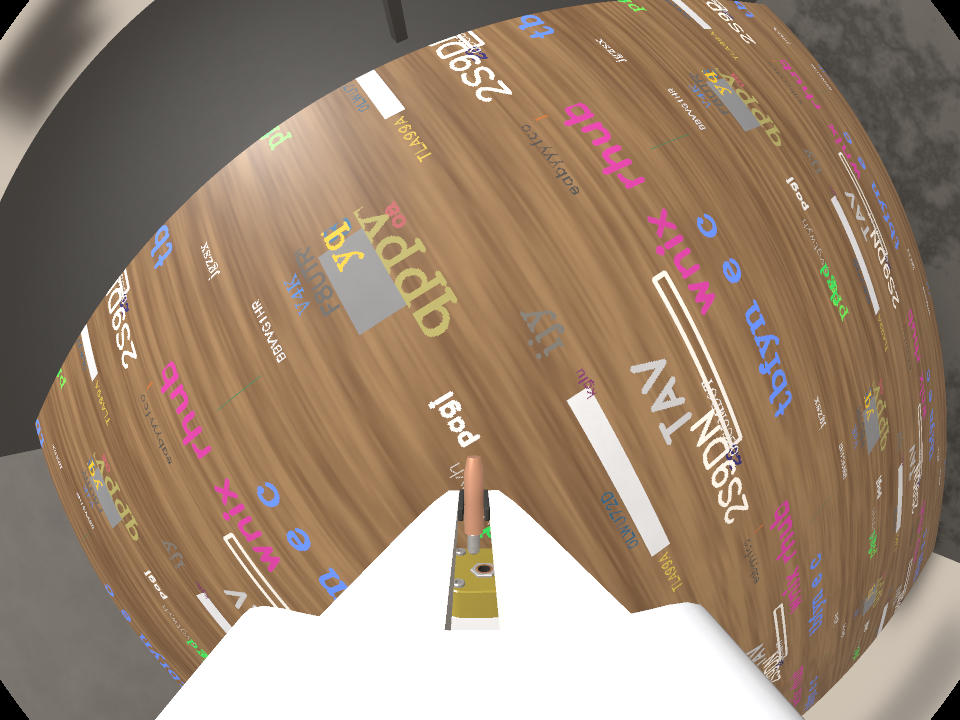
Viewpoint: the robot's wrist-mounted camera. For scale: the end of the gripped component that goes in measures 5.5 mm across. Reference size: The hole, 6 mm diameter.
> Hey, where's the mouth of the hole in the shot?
[484, 568]
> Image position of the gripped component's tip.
[473, 552]
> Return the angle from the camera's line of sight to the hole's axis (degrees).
56.7
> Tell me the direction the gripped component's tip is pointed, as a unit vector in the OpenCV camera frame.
[-0.01, 1.00, -0.05]
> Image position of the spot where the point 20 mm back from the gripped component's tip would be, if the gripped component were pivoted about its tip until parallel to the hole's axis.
[473, 514]
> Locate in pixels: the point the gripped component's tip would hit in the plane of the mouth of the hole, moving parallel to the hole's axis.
[473, 566]
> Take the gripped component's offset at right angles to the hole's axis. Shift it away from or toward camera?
Toward
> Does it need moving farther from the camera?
No.
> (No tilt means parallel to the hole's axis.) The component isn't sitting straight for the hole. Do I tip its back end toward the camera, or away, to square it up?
Toward
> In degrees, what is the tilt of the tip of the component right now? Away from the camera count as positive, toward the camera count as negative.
-2.7°
